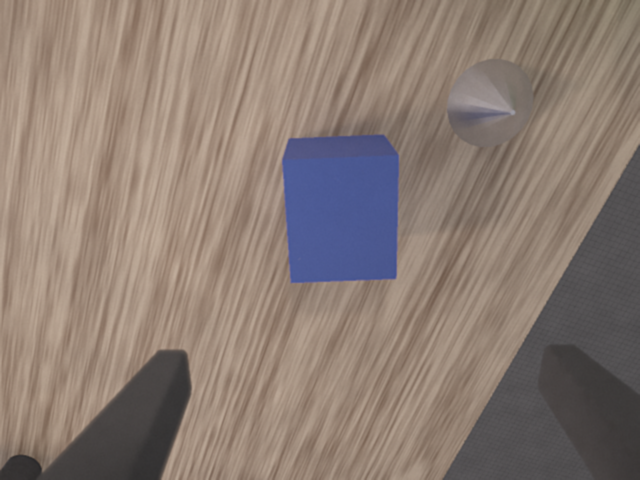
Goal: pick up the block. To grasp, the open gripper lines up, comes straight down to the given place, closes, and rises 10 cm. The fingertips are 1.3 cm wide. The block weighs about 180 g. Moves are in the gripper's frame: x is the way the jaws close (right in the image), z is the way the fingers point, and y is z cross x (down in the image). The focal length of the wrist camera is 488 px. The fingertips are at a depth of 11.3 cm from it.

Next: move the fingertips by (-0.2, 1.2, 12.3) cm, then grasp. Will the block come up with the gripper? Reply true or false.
false

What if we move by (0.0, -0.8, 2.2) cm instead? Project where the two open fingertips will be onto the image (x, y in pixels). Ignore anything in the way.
(206, 295) and (509, 291)

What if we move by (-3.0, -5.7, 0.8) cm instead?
(21, 117) and (420, 111)

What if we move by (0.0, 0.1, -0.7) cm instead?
(182, 394) and (554, 390)

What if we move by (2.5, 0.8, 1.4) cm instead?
(301, 363) and (609, 359)
